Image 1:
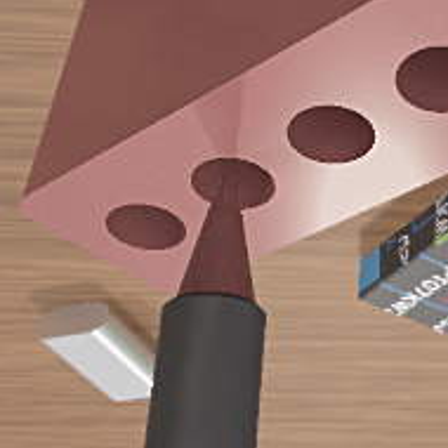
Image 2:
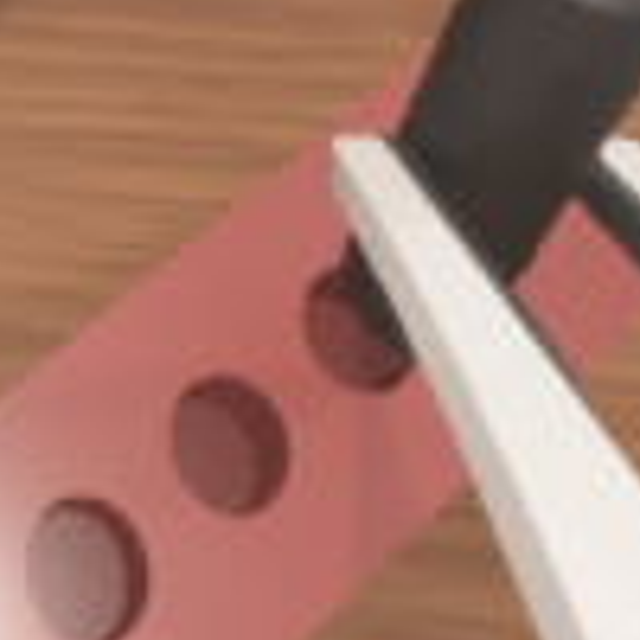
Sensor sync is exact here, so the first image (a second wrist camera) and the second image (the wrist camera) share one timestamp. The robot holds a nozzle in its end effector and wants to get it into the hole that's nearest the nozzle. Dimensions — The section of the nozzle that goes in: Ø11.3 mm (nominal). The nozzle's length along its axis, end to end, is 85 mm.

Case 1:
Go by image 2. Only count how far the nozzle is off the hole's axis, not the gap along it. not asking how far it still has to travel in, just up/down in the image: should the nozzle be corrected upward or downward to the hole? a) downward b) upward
b
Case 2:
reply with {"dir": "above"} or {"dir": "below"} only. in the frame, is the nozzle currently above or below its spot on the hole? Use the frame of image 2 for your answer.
{"dir": "below"}
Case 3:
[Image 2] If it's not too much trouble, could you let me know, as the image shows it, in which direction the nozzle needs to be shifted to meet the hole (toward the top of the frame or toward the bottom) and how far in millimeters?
Toward the top of the frame, 3.8 mm
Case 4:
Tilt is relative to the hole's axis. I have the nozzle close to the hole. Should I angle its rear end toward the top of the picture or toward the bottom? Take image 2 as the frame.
Bottom
